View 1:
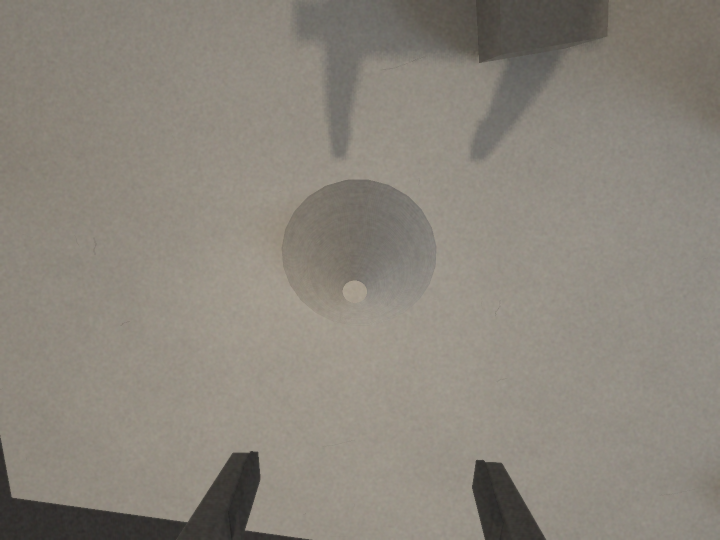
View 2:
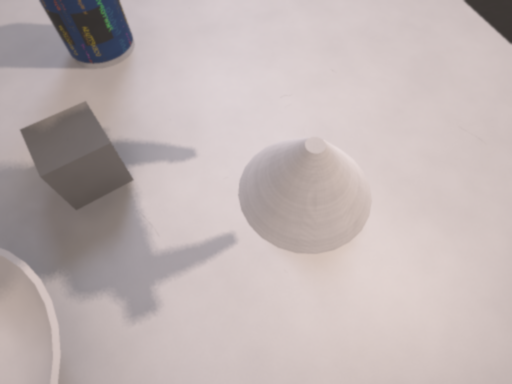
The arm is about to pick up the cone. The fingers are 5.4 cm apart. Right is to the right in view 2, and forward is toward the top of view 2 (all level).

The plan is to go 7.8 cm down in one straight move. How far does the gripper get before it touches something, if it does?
All the way
